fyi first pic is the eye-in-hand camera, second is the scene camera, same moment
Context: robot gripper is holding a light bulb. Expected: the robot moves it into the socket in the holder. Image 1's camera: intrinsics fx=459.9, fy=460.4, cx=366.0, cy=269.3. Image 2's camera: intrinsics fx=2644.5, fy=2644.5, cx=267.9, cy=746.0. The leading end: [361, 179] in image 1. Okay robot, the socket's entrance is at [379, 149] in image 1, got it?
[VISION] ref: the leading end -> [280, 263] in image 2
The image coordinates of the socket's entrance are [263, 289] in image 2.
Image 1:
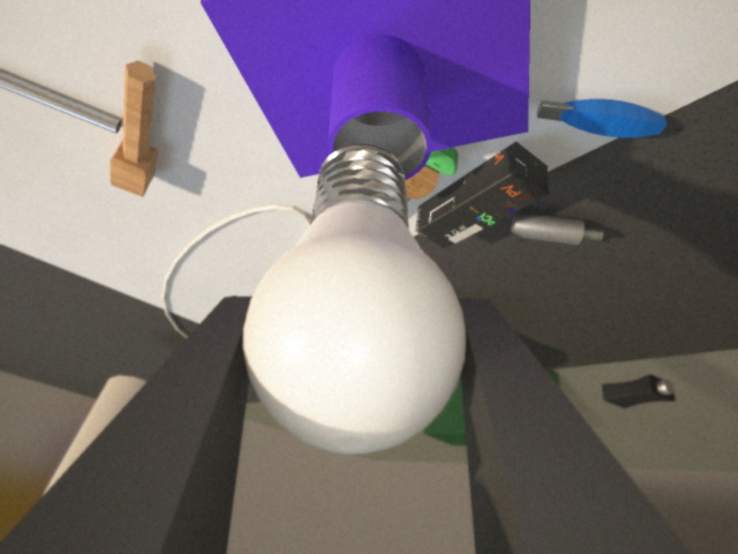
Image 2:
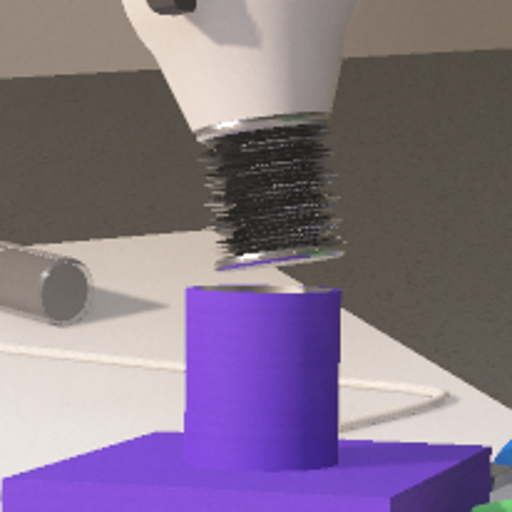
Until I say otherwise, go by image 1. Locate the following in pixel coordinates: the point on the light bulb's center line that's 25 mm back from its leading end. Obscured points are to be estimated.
[359, 239]
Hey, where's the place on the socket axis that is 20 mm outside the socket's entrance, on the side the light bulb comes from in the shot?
[380, 203]
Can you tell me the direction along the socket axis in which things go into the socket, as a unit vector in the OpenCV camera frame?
[0.01, -0.84, 0.54]
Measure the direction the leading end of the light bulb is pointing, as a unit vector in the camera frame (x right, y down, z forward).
[0.02, -0.74, 0.67]
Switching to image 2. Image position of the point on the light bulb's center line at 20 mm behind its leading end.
[266, 155]
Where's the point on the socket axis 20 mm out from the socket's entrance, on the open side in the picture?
[265, 181]
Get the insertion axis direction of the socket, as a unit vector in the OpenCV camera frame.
[-0.01, 0.98, 0.22]
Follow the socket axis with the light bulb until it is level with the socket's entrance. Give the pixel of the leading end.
[279, 291]
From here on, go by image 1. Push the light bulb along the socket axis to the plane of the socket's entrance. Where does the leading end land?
[362, 167]
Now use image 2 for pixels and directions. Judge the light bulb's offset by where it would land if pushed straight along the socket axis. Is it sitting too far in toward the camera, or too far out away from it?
Too far in toward the camera
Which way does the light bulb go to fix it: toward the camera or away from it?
Away from the camera, 7.9 mm.
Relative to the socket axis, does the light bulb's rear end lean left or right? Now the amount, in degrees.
Left, 8°
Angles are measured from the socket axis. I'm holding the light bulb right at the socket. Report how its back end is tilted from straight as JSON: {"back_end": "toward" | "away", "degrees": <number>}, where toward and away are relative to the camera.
{"back_end": "away", "degrees": 4}
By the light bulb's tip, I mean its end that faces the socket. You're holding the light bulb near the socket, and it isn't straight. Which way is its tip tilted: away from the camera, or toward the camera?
toward
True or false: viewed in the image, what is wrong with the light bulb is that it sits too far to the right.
True
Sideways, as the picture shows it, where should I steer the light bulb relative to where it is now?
Further left
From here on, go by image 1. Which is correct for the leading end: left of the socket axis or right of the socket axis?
Left
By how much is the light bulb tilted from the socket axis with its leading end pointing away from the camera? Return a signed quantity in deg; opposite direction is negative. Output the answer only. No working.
+9
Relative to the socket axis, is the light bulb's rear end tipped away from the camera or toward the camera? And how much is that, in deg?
Toward, 9°
